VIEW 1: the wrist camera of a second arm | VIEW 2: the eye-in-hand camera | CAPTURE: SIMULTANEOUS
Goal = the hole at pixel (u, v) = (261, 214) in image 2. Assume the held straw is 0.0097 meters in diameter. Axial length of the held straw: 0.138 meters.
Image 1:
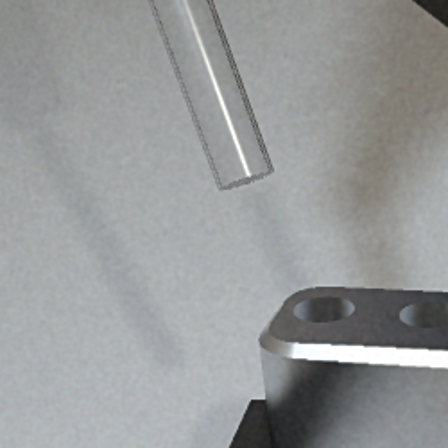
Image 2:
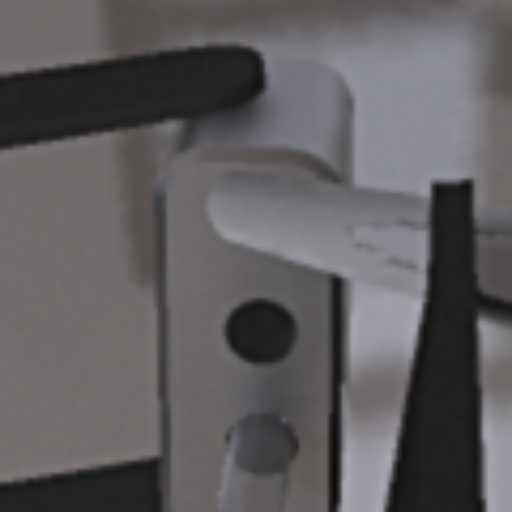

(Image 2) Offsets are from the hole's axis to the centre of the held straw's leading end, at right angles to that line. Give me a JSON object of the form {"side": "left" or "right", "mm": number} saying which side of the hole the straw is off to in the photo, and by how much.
{"side": "left", "mm": 3}

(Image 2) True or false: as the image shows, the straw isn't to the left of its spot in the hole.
False

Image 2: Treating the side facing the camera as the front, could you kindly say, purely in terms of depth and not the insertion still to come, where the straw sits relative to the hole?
In front of it

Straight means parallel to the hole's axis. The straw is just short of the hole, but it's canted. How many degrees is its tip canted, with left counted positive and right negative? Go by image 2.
+12°

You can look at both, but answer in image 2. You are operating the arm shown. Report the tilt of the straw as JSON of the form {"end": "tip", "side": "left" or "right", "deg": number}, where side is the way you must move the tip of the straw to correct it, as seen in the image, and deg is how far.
{"end": "tip", "side": "right", "deg": 12}

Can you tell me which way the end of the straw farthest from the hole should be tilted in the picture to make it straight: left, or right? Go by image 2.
Left

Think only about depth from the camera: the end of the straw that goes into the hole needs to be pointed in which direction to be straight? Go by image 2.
Toward the camera
